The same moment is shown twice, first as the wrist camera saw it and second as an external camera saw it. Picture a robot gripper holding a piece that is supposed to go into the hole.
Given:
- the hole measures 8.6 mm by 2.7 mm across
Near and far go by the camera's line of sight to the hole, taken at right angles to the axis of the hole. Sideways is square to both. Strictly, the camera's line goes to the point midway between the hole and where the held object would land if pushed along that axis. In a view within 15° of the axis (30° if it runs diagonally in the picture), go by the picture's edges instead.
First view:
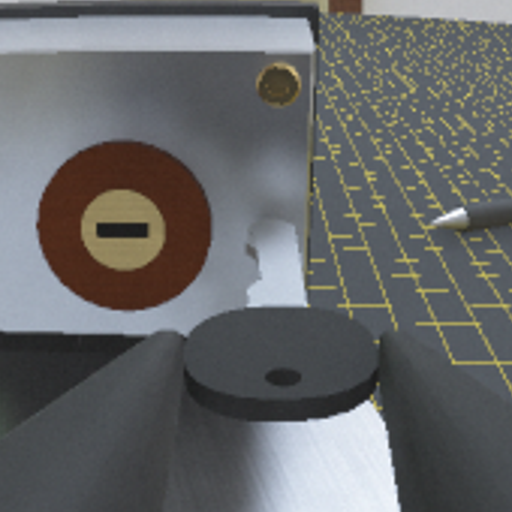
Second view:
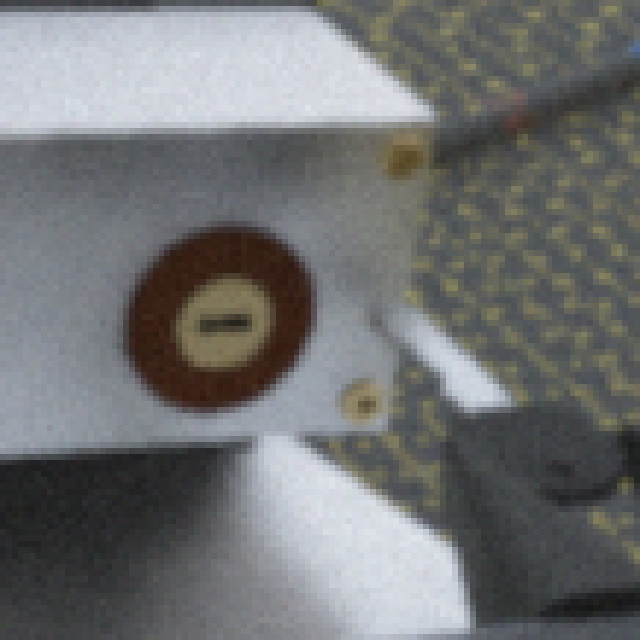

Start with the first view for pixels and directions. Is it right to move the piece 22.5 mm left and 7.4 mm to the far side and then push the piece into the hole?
No. Tilt the piece's back end 3° left, pivoting on its tip. Then make that move, and guide it straight in.
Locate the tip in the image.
x=268, y=224
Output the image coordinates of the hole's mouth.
x=122, y=230
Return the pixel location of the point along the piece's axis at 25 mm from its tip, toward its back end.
x=274, y=289
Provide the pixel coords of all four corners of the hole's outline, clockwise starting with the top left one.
x=96, y=222, x=148, y=222, x=149, y=238, x=97, y=237
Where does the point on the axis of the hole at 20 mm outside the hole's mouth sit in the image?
x=100, y=277
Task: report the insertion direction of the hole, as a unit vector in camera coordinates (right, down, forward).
[0.00, -0.44, 0.90]
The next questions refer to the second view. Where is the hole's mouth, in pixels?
x=224, y=324
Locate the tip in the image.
x=378, y=306
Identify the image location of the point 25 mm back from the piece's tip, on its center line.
x=463, y=387
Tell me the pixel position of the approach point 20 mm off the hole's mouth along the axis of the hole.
x=281, y=387
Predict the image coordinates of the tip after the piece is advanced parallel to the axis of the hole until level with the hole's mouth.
x=377, y=305
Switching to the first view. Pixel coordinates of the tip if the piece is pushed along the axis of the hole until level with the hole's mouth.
x=268, y=223
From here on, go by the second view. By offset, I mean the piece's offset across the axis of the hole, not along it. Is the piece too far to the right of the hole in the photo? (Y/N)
Y
